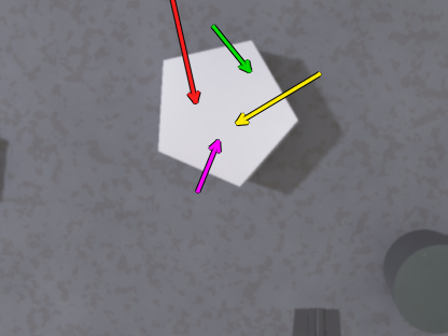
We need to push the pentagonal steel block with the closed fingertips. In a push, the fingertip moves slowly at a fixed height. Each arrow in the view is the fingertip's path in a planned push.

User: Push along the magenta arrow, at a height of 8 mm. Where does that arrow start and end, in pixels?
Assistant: From [197, 191] to [218, 141]

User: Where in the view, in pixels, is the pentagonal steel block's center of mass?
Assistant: [227, 113]

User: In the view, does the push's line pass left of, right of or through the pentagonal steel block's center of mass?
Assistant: Through it

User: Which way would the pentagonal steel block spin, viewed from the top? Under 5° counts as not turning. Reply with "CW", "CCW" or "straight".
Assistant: straight
